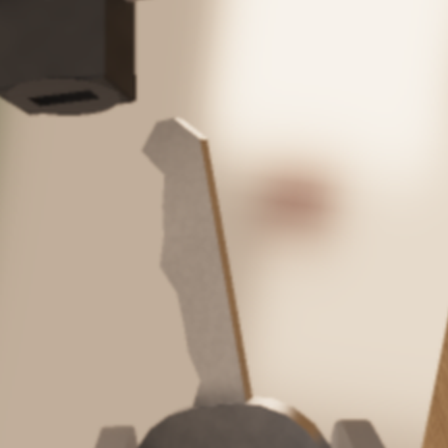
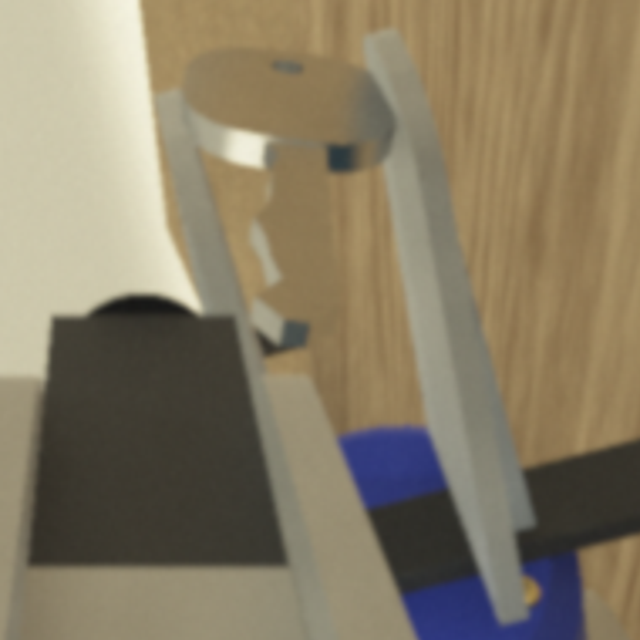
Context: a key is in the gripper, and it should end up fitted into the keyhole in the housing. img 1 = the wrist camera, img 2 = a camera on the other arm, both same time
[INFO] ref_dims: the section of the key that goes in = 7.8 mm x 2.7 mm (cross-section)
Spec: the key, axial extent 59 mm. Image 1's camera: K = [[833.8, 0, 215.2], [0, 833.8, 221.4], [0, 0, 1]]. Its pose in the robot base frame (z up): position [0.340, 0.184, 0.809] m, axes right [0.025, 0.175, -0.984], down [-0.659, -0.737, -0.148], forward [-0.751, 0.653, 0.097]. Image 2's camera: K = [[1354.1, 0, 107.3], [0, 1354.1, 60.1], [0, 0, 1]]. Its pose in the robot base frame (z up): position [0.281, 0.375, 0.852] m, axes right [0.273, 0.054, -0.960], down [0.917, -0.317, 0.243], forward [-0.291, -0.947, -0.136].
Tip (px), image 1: [169, 121]
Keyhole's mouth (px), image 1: [64, 98]
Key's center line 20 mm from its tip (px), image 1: [198, 285]
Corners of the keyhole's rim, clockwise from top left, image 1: [26, 97], [89, 89], [100, 98], [39, 106]
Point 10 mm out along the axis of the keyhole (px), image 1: [63, 176]
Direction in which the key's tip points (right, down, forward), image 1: [-0.17, -0.98, 0.06]
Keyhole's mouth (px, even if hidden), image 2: [142, 368]
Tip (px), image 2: [294, 334]
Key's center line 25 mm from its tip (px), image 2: [289, 194]
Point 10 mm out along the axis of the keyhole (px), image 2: [139, 318]
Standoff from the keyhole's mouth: 4.1 mm
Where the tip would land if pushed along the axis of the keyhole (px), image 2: [301, 355]
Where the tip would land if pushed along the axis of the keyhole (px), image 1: [168, 88]
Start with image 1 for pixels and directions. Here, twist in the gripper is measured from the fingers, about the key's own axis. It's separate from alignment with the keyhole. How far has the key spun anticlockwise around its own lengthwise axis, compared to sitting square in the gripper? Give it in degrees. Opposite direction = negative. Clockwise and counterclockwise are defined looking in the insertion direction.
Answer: 21.1
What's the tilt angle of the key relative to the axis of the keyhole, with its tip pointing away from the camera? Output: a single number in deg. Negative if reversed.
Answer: -6.5
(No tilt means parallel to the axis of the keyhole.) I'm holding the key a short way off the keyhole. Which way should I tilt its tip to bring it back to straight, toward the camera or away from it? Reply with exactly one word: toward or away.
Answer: away
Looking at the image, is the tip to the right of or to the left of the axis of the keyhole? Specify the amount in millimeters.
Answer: Right, 12.7 mm
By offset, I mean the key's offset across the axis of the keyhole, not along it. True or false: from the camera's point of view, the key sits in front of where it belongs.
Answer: True
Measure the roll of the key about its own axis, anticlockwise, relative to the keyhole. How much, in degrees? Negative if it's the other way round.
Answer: 5.3
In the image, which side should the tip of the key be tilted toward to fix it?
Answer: Right
